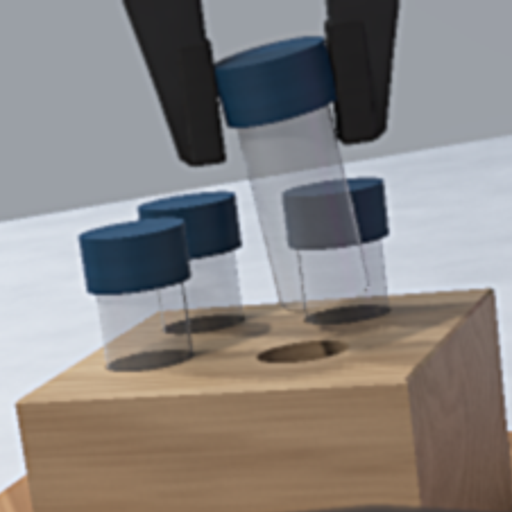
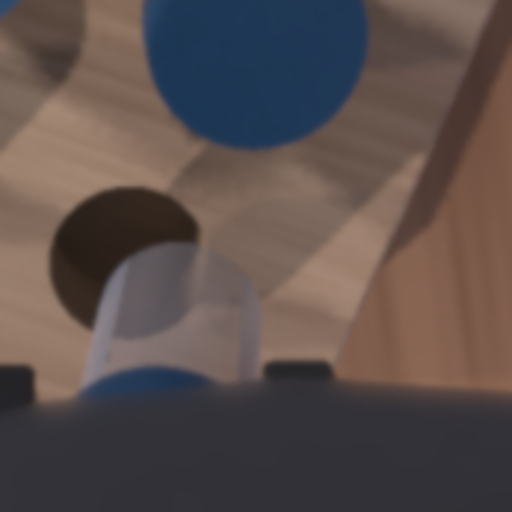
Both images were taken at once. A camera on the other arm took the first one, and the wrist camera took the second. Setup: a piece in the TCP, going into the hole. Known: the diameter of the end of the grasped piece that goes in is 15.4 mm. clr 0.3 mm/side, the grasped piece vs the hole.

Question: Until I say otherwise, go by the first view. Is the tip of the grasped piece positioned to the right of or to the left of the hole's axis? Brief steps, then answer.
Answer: Tip at (325, 298), hole at (303, 351)
Gap along the axis ≈ 9.1 mm
Pushed straight in, it lands at (331, 350)
Its miss has a component of 28.5 px right
Scale that way ≈ 5.91 px/mm
Offset = 28.5 / 5.91 = 4.8 mm
=> Right
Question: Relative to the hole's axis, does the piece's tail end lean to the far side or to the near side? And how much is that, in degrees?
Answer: 5° to the near side
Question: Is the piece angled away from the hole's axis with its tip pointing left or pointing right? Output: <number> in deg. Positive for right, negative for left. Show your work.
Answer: Tip at (325, 298)
30 mm back along its center line: (284, 124)
If it were straight, that would be at (304, 118)
The difference has a component of 20.2 px left
At about 6.17 px/mm, that's 20.2 / 6.17 = 3.3 mm
Its tail end leans asin(3.3 / 30) = 6° that way, so its tip points right
=> 6
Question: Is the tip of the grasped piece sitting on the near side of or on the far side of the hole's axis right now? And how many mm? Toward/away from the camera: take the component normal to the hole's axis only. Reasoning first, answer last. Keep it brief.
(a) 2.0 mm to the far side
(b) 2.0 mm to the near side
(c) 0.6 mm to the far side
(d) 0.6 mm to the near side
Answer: The first view: tip at (325, 298), hole at (303, 351)
The second view: tip at (181, 314), hole at (128, 264)
Let g be the gap along the axis, d the offset away from the first view's camera, and s the offset to the right in the first view
s ≈ 4.8 mm
In the first view it looks 8.4 mm out along the axis: 0.98 g + 0.21 d = 8.4
In the second view it looks 5.3 mm out along the axis: 0.3 g - 0.94 d + 0.14 s = 5.3
Solving: g = 9.0 mm, d = -2.0 mm
=> b
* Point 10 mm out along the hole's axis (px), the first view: (296, 294)
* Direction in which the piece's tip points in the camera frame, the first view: [0.25, 0.90, 0.35]
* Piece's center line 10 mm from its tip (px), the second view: (174, 356)
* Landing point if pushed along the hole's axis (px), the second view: (175, 285)
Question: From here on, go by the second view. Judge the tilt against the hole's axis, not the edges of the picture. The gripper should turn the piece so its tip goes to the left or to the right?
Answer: So the tip goes to the left.
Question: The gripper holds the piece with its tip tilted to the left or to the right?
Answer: The tip is tilted to the right.
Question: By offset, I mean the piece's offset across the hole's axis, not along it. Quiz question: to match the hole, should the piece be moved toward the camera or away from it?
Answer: Toward it
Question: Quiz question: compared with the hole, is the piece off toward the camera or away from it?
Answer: Away from it
